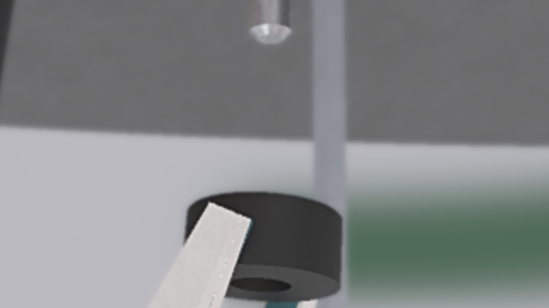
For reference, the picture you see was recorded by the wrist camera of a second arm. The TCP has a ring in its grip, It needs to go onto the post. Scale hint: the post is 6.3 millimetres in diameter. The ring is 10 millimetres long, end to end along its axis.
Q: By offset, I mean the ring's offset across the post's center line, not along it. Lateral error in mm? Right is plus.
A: -0.9 mm

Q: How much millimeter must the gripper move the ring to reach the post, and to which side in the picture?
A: 0.9 mm to the right

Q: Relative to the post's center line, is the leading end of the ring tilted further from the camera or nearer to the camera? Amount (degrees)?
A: 7° further

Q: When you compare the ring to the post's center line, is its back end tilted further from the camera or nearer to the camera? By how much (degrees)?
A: 7° nearer

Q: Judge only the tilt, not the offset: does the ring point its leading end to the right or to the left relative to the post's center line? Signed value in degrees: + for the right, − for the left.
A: 4

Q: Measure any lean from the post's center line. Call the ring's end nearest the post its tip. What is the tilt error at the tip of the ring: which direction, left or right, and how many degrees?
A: Right, 4°

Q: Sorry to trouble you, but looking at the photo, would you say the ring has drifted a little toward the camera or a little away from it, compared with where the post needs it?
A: toward

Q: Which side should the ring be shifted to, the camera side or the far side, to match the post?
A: The far side, 2.1 mm.
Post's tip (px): (270, 39)
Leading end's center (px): (264, 216)
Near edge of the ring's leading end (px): (265, 190)
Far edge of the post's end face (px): (270, 44)
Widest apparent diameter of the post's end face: 26 px
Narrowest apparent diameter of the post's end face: 10 px
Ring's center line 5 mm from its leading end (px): (262, 251)
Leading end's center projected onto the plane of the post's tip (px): (264, 34)
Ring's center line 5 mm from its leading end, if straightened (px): (265, 252)
